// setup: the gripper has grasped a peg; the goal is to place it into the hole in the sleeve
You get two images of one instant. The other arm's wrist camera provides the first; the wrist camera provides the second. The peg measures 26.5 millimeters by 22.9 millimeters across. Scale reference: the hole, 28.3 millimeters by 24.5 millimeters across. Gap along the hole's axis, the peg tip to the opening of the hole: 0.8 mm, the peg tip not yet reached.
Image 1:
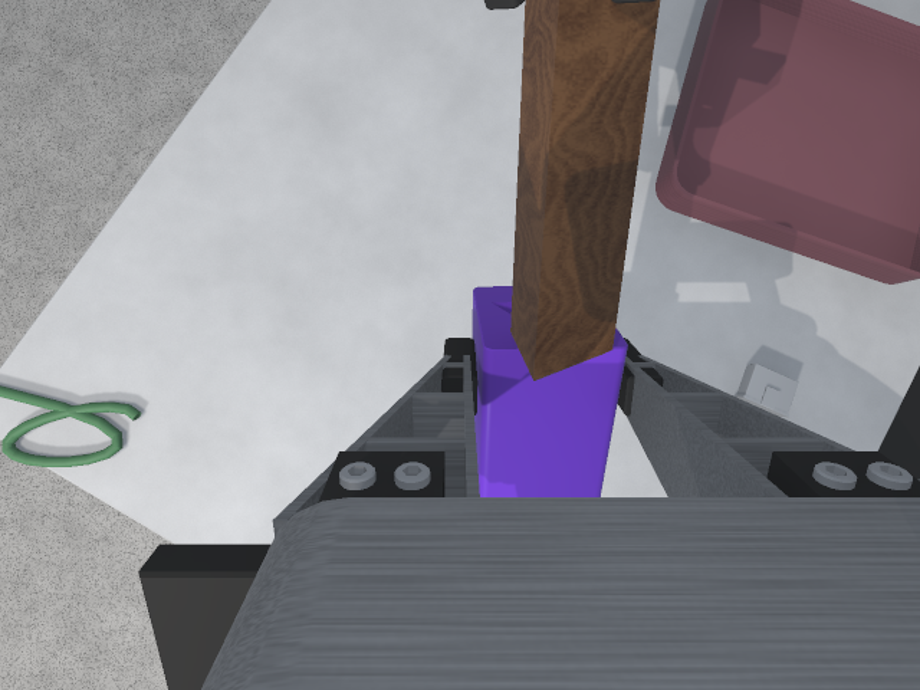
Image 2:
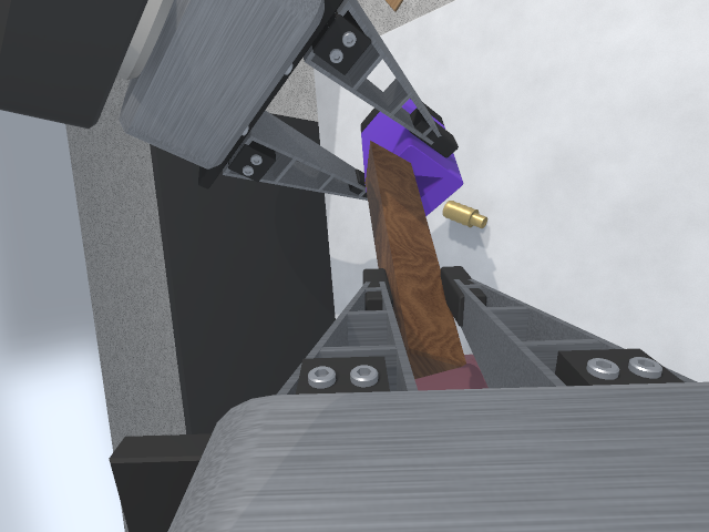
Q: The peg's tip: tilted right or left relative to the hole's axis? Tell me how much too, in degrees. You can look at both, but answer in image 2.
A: Left, 2°
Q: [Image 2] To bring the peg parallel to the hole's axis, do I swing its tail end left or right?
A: Left
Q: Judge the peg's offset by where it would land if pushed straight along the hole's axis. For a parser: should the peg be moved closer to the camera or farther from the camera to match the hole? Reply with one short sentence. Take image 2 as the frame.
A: It should be moved farther from the camera.
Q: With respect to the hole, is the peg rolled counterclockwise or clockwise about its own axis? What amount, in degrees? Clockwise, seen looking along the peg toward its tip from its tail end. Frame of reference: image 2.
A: Clockwise, 27°
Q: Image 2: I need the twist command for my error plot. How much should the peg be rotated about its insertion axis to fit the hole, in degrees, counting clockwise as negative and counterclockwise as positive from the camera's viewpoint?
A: 27°
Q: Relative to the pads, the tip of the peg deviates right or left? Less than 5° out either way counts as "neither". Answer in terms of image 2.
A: neither
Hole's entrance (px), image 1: (542, 313)
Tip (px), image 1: (551, 356)
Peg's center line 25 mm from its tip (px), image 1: (559, 256)
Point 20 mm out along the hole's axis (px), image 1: (548, 246)
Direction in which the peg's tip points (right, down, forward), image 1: [0.00, 0.90, 0.43]
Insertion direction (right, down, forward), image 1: [-0.01, 0.88, 0.48]
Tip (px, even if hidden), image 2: (381, 161)
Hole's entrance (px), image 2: (414, 187)
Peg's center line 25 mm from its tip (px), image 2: (388, 193)
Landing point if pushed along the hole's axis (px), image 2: (381, 160)
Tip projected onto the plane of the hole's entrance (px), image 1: (551, 359)
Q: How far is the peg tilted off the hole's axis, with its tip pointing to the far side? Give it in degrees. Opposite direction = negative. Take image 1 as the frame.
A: -3
